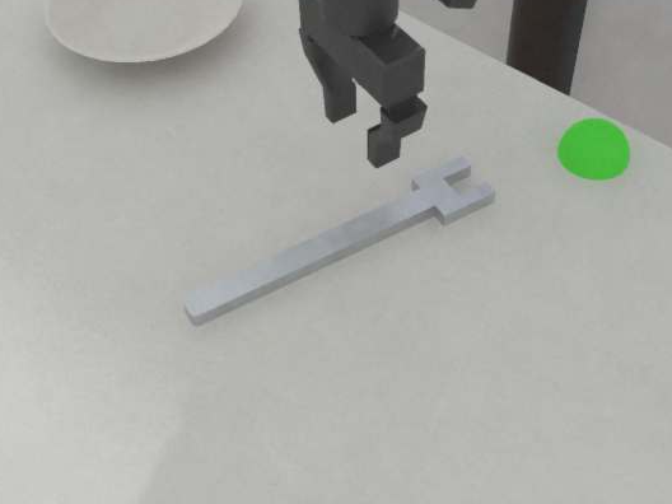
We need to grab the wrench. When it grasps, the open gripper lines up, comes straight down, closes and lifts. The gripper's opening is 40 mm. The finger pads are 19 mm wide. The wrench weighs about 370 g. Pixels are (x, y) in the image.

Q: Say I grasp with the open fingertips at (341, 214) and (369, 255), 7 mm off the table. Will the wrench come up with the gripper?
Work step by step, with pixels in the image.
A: Way in: clear.
The fingers overlap it by 4 mm from their tips.
Width at the pads: 18 mm
Once gripped, the pads press on it head-on.
Weight: about 370 g
Center of mass: (354, 235), 0 mm horizontally from the middle of where it's gripped
The pads can hold that.
Answer: Yes
